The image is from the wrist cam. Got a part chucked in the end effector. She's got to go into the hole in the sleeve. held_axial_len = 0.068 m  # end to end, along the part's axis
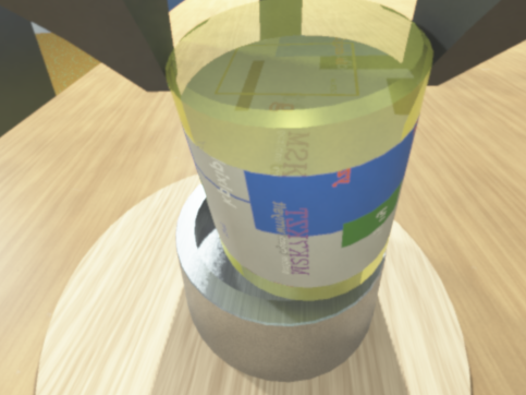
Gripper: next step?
Swing the part's back end 4 deg right and 11 deg away from the camera, pivoting on its lower end. Shift the part 8.1 mm left and 5.8 mm away from the camera. Then slide it straight in.
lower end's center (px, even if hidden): x=299, y=213
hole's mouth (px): x=277, y=217
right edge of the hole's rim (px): x=364, y=222
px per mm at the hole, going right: 2.6
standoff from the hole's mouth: 8.6 mm
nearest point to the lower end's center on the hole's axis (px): x=277, y=200
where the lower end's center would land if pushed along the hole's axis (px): x=299, y=230
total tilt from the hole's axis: 11 deg
